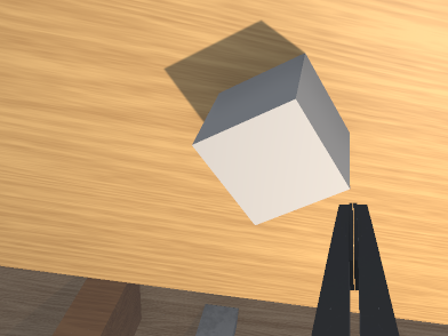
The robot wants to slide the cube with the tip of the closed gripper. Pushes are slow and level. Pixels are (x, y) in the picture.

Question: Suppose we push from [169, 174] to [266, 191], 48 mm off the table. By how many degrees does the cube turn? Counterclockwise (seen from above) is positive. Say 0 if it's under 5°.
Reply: 25
